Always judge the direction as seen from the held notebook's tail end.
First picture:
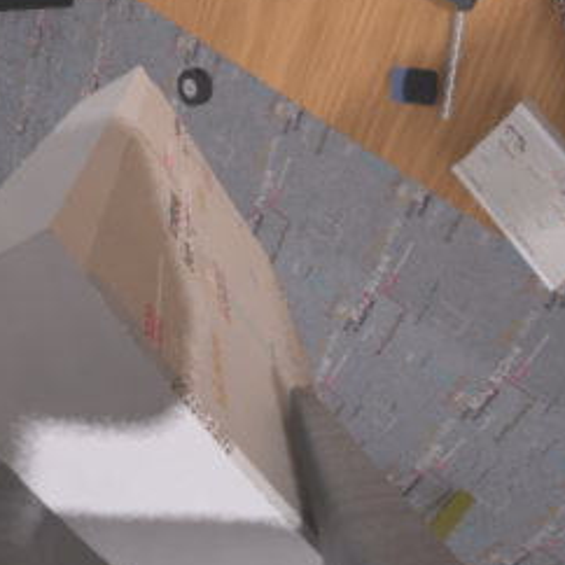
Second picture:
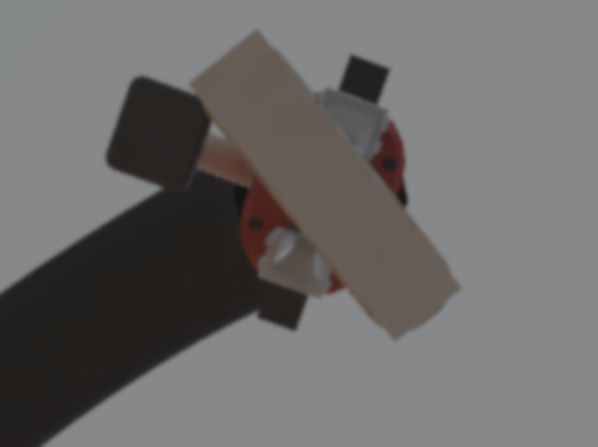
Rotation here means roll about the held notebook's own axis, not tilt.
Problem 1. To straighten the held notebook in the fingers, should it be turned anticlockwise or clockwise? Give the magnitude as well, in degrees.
31 deg clockwise
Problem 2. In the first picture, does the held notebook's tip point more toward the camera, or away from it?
Away
